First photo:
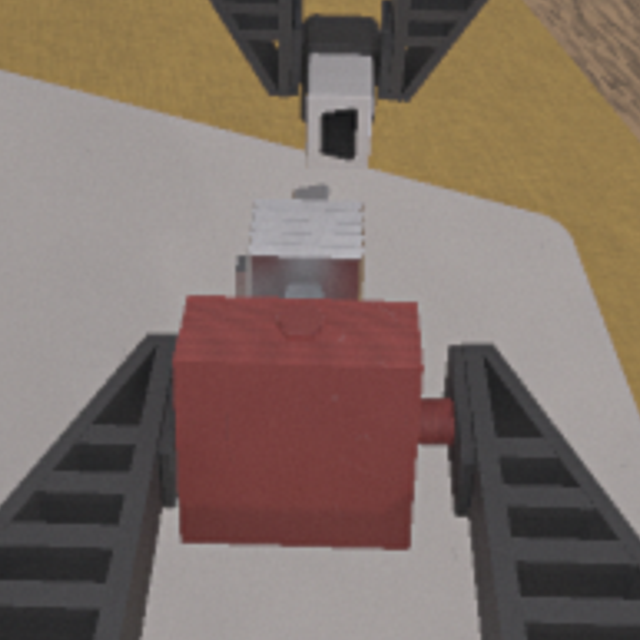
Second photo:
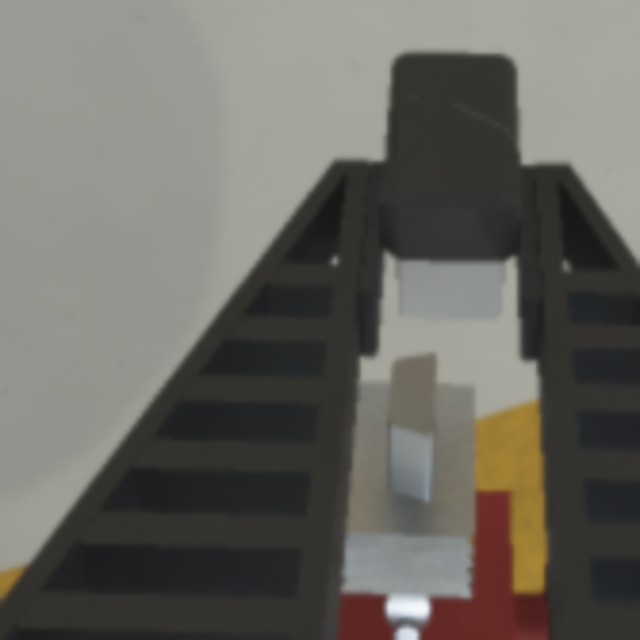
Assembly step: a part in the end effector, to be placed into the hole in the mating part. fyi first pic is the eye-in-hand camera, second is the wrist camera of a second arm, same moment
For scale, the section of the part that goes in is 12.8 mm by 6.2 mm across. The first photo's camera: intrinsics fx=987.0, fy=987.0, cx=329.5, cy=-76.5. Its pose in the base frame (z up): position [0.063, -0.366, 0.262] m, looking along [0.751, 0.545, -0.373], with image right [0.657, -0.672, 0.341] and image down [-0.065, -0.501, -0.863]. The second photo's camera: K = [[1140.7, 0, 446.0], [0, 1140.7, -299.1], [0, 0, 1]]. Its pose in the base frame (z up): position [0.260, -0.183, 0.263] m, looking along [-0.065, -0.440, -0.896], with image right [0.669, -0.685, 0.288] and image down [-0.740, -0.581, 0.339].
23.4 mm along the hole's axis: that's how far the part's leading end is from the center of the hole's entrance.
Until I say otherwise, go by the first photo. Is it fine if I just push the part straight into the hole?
Not yet. Swing the part's tail end 12 deg away from the viewer, pivoting on its tip. Shift the part 4.6 mm to the right and 4.6 mm away from the viewer. Then slide it straight in.
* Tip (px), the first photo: (309,214)
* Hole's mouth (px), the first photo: (338,134)
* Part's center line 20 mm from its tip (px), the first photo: (305,300)
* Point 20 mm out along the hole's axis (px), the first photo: (337,218)
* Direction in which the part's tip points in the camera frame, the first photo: [0.01, -0.35, 0.94]
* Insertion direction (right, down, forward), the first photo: [0.02, -0.54, 0.84]
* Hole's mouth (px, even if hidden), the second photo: (450,248)
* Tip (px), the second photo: (412,391)
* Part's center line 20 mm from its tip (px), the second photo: (411,503)
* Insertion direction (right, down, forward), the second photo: [0.01, -0.87, -0.50]
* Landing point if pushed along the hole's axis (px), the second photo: (411,282)
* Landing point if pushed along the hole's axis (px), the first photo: (314,115)
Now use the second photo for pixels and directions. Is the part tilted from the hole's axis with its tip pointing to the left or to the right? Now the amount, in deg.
1 deg right
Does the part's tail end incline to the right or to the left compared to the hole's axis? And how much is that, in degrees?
1 deg left
